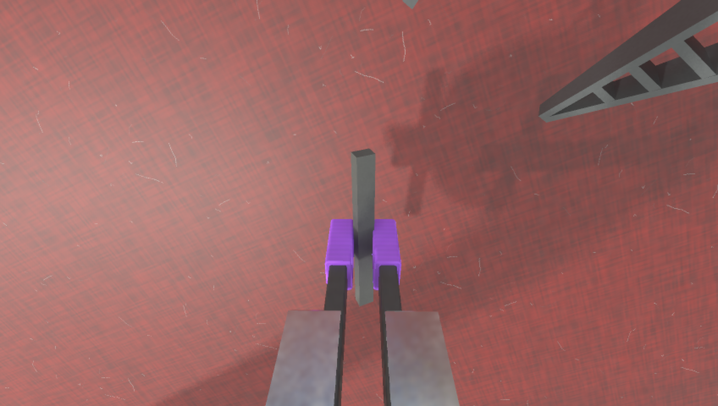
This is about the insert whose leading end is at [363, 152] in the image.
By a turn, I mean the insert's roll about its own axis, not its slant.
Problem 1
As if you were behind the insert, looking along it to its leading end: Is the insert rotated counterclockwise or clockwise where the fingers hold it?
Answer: Clockwise

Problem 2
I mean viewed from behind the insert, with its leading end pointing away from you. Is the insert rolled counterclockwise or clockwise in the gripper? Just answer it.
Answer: Clockwise
